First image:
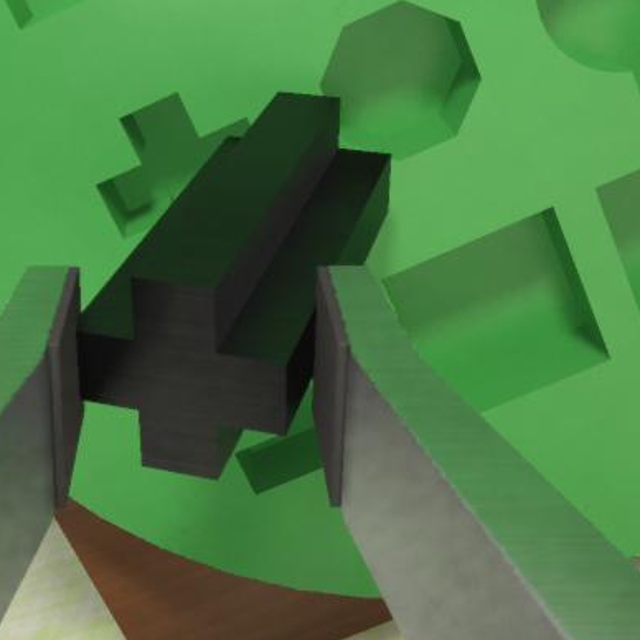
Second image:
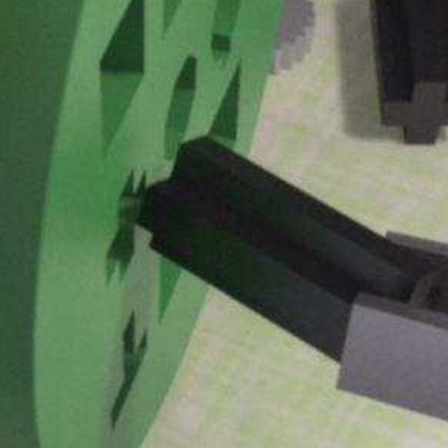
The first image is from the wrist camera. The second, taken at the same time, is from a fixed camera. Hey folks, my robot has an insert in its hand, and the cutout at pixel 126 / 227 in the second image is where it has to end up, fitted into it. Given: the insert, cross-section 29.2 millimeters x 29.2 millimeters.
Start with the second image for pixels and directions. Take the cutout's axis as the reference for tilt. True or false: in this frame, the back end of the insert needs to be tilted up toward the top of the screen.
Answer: True
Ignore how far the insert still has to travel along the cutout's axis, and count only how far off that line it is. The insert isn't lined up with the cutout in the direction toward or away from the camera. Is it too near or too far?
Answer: Too far
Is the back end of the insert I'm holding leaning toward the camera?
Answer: Yes.
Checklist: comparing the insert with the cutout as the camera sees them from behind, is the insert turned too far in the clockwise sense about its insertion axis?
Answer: Yes
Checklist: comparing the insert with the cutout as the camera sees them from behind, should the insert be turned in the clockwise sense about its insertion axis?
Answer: No
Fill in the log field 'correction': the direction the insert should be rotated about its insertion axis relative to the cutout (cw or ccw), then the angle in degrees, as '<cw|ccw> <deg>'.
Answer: ccw 25
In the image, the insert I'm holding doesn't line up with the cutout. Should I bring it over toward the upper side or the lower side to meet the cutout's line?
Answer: lower
